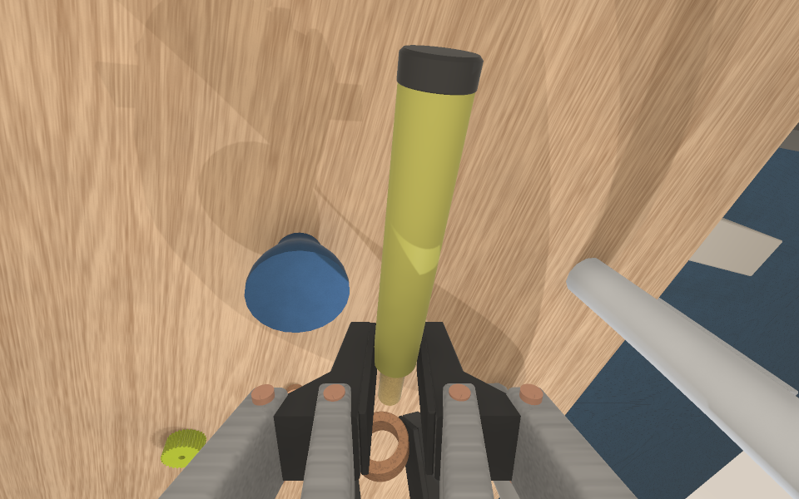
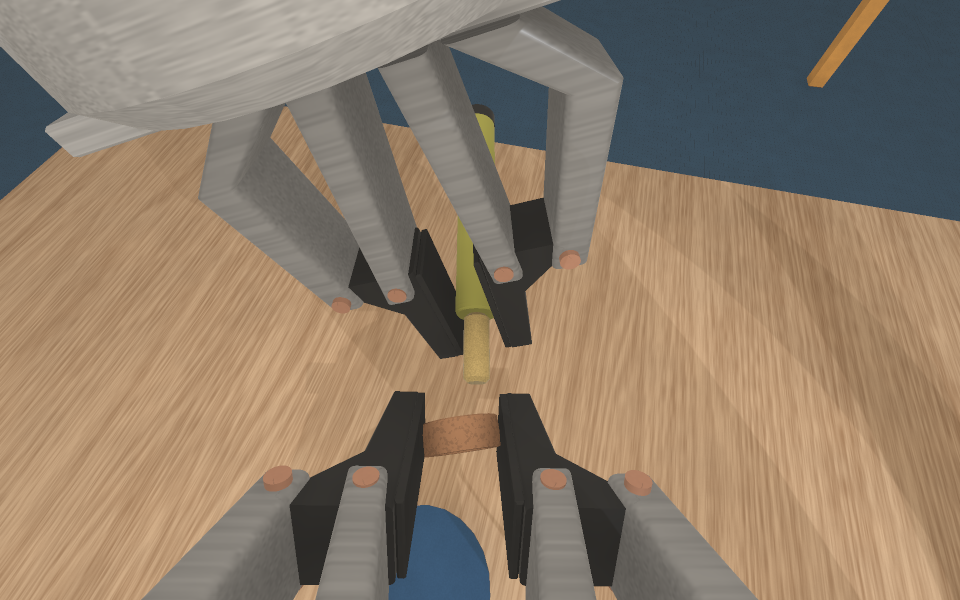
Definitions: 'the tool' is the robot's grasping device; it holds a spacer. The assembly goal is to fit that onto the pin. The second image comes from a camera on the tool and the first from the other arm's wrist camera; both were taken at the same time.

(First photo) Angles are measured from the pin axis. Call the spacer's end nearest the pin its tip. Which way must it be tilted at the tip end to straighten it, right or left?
right

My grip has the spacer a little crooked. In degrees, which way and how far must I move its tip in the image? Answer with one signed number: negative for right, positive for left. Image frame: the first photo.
-8°

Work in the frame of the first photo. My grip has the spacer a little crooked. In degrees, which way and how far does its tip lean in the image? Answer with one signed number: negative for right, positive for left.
8°

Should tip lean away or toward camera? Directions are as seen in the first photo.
away

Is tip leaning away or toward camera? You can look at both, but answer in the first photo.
toward

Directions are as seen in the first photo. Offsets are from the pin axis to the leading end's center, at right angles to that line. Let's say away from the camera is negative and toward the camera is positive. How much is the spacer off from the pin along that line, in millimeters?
+9.3 mm

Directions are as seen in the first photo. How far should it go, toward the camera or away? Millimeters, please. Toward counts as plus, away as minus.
-9.3 mm

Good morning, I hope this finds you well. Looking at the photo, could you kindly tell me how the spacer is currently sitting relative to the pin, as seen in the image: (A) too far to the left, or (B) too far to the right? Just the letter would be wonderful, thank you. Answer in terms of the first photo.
A

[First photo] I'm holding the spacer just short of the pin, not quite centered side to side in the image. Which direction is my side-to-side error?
Leftward.

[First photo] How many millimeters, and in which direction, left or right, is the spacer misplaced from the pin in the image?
1.0 mm, left
